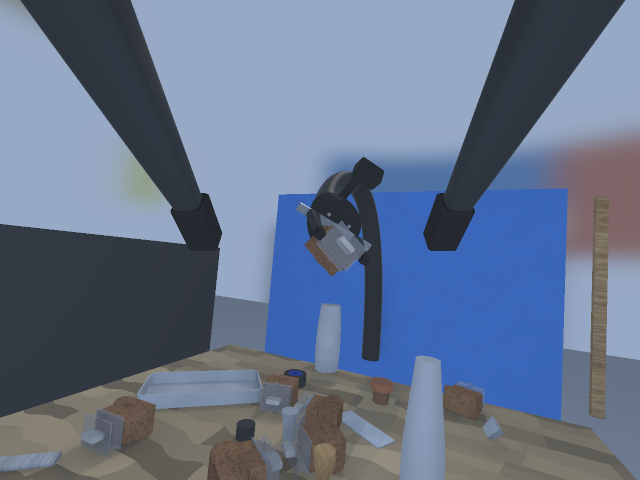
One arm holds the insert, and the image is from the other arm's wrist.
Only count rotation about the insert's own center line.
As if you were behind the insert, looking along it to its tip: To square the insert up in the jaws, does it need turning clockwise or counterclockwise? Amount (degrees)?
21.0° clockwise

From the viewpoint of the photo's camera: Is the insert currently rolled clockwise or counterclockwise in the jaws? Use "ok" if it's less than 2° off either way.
clockwise
